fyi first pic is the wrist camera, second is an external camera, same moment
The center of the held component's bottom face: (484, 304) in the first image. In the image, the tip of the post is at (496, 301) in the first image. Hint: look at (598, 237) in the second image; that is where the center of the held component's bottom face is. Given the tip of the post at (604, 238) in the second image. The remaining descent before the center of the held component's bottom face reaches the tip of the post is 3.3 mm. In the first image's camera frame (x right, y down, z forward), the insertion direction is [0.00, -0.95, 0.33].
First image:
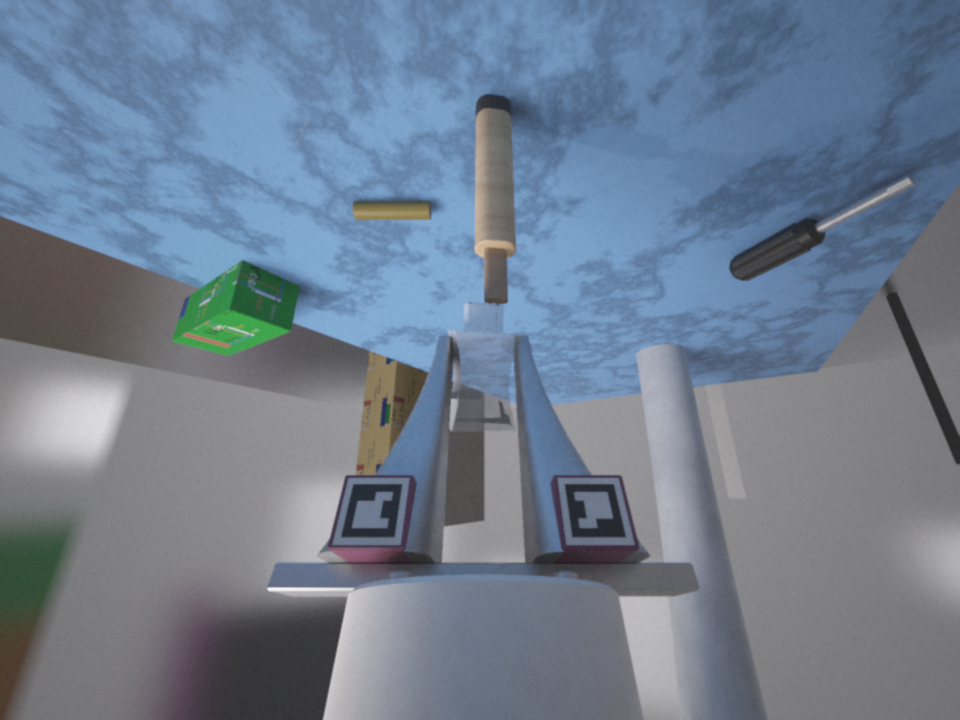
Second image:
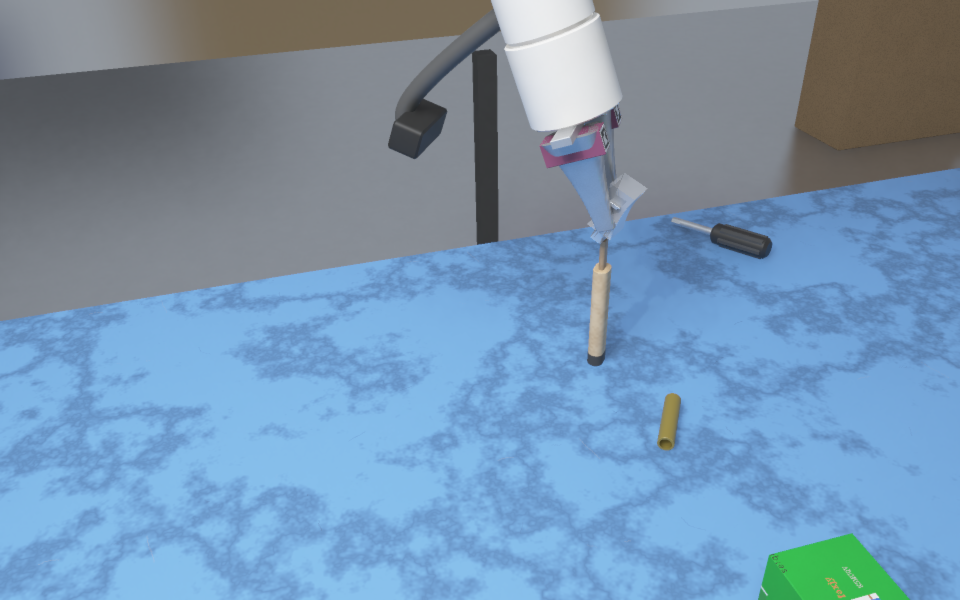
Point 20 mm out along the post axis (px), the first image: (496, 346)
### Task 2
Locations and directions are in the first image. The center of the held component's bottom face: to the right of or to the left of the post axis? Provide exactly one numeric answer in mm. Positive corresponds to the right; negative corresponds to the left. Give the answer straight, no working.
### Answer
-5
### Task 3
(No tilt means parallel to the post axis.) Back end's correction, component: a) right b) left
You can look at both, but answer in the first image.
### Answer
a
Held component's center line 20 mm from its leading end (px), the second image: (610, 216)
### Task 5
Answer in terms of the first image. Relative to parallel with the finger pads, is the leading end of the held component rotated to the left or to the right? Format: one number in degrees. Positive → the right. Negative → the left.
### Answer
2.7
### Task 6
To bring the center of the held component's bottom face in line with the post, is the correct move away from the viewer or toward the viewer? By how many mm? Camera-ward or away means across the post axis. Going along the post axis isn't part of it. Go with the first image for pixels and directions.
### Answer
4 mm away
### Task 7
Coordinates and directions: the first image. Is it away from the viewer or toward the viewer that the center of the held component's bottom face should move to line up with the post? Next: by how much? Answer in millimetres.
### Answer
4 mm away
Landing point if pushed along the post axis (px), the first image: (484, 296)
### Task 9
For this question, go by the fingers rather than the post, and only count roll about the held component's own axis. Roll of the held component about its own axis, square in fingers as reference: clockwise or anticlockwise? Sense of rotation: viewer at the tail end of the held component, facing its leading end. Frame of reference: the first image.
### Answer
Clockwise
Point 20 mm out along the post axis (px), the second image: (606, 214)
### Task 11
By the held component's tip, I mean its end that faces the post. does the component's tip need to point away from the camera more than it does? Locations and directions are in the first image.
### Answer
yes
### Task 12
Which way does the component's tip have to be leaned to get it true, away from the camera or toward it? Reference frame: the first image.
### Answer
Away
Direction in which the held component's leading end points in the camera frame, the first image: [0.05, -1.00, -0.08]
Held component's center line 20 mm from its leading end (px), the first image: (481, 354)
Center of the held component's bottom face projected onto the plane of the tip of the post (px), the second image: (598, 241)
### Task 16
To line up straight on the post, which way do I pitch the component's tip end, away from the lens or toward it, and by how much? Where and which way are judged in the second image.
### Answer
Toward the lens, 6.6°
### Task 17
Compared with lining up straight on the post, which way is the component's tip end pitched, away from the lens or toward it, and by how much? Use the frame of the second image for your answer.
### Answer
Away from the lens, 6.6°
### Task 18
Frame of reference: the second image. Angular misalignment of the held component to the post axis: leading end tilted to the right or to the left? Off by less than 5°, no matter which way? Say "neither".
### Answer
Left
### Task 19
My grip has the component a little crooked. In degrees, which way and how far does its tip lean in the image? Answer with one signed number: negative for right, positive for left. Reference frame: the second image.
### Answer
23.0°
